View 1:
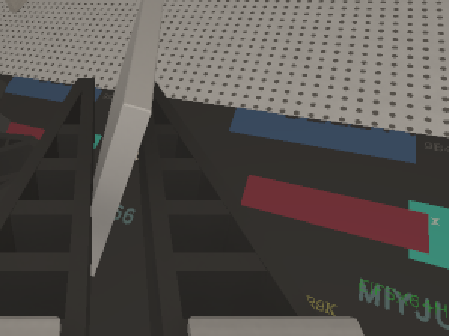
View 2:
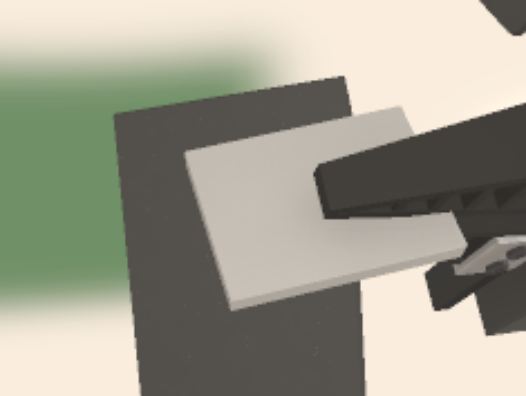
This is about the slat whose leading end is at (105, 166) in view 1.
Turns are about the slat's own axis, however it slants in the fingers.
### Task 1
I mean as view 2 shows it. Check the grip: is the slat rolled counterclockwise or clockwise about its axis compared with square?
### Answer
Counterclockwise

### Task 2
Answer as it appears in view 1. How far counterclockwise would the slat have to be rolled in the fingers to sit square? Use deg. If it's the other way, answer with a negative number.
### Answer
10

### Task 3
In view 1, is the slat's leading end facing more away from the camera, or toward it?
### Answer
Away
